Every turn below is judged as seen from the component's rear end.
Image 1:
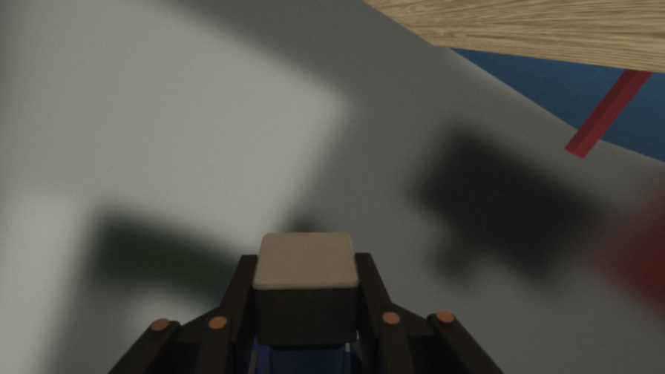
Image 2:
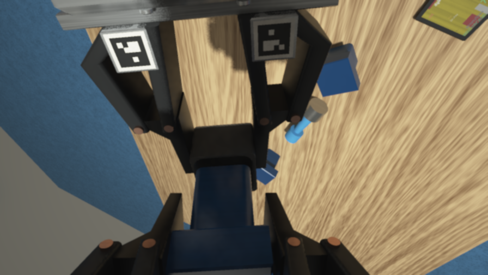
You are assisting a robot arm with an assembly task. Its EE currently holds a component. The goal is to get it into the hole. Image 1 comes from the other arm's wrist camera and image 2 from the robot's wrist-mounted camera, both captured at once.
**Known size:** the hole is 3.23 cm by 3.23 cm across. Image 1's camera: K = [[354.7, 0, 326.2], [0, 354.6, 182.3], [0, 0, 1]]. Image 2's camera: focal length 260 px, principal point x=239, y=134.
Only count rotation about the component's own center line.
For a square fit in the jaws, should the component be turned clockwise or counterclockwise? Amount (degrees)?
7° clockwise
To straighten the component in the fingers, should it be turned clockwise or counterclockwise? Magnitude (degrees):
7° clockwise
